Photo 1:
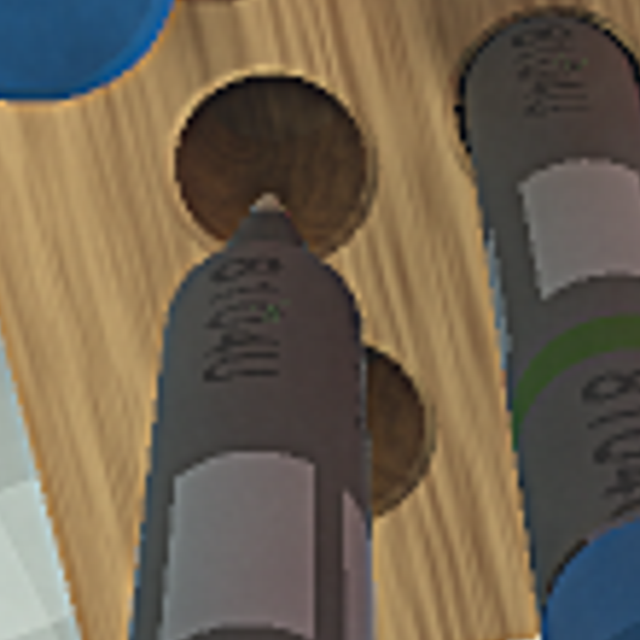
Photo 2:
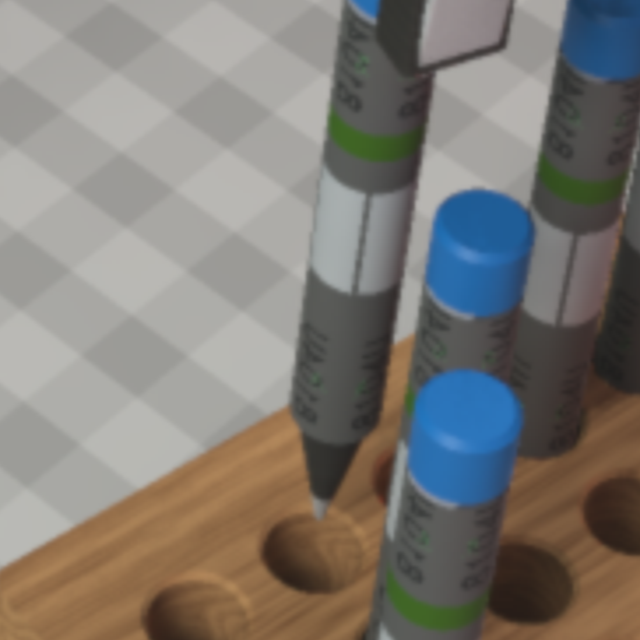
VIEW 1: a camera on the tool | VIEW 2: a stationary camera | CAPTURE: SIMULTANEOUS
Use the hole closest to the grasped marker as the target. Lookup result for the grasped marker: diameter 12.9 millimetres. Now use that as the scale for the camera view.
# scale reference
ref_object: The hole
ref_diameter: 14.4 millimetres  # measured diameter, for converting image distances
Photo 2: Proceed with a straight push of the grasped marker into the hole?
Yes. It's lined up and straight, so slide it straight in.
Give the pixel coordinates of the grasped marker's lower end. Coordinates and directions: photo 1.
(269, 202)
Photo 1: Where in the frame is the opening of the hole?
(270, 169)
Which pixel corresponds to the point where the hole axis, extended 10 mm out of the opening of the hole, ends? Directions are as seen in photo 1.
(268, 218)
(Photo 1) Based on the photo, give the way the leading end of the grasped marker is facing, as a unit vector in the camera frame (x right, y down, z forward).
[0.00, -0.27, 0.96]
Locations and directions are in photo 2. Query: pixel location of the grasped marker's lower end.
(319, 516)
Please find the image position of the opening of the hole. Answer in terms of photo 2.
(314, 548)
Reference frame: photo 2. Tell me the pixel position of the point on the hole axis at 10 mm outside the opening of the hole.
(320, 504)
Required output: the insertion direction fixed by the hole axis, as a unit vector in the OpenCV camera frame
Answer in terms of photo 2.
[-0.04, 0.76, 0.65]
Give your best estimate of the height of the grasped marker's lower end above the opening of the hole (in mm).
7.3 mm
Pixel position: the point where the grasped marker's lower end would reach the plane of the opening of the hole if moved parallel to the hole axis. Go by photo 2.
(315, 548)
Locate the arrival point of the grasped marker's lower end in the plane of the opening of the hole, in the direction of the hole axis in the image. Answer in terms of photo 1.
(270, 167)
